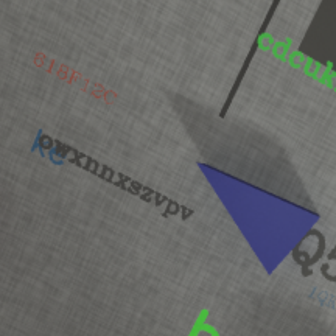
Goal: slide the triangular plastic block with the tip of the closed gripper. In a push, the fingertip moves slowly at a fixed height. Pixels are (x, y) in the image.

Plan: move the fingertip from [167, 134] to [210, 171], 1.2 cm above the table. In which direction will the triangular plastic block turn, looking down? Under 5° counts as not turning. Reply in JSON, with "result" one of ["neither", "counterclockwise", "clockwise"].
{"result": "neither"}
